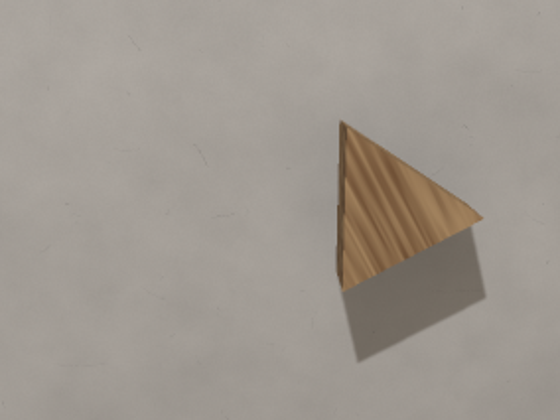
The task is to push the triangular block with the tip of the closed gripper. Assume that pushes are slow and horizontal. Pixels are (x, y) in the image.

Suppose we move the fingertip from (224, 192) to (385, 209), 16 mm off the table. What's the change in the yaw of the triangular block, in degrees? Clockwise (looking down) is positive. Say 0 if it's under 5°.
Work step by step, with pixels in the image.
In the image, it goes mostly right.
The center of mass is at (386, 206).
The push's line passes through the center of mass.
Pushing right, through the center of mass, slides it with almost no turn.
Answer: 0
